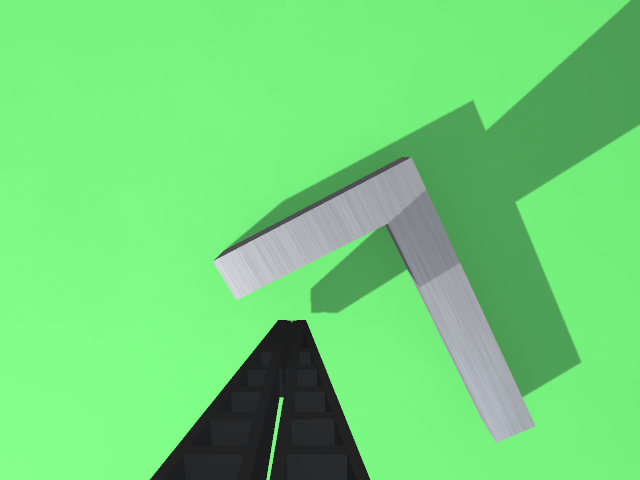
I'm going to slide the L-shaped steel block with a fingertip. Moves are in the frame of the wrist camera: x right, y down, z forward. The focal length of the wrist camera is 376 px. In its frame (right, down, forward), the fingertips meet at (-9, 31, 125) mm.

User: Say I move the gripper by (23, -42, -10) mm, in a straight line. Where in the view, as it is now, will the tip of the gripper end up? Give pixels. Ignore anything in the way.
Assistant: (365, 204)

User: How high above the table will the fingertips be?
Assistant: 7 mm

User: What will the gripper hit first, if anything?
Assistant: The L-shaped steel block
